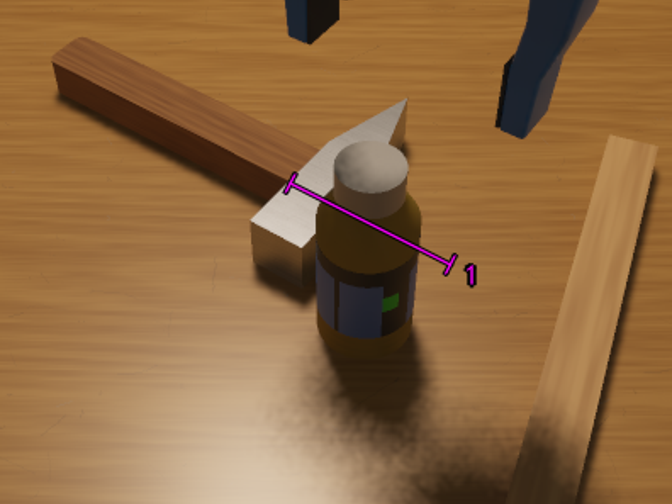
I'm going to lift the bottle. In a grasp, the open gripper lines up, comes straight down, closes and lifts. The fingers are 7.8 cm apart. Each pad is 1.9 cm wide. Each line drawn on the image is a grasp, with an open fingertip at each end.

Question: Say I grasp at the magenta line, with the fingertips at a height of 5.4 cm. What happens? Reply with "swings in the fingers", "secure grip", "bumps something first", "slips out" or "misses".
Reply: secure grip
